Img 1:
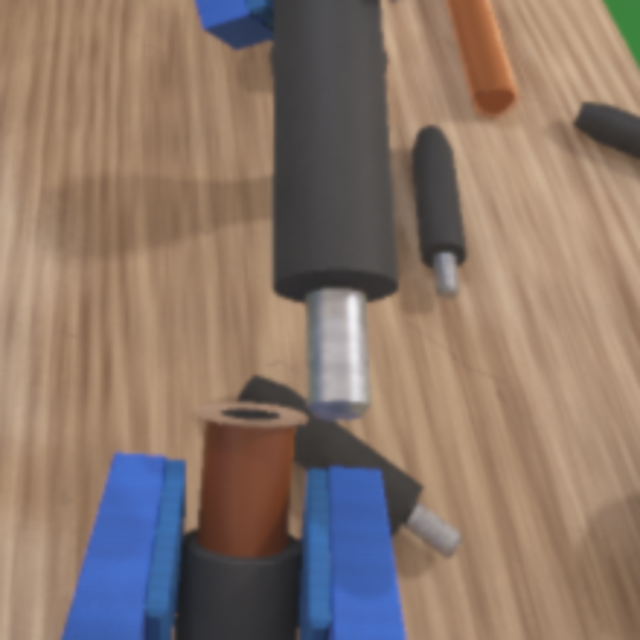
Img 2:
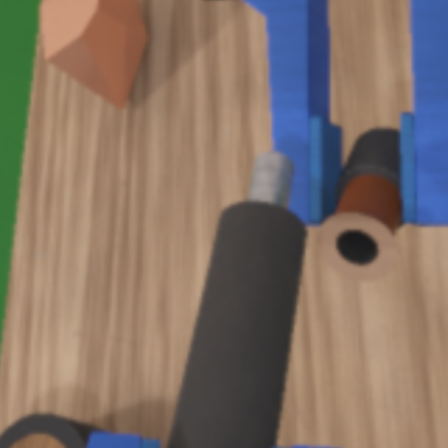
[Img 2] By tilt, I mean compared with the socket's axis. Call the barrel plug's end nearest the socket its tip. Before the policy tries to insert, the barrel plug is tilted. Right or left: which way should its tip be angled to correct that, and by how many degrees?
Right, 12.8 degrees
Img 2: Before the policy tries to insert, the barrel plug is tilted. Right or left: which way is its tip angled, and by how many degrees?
Left, 12.8 degrees
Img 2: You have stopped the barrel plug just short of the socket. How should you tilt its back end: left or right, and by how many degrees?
Left, 12.8°
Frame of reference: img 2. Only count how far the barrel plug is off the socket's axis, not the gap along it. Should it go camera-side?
No.
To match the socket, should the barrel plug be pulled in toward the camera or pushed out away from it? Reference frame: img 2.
Pushed out
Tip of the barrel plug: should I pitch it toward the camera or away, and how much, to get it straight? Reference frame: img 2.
Away, 15.7°
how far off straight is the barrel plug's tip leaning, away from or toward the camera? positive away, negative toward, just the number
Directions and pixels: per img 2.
-15.7°
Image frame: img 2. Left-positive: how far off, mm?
15 mm
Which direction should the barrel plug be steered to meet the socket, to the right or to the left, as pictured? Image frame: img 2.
It should be steered to the right.
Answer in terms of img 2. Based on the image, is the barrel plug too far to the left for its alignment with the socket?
Yes
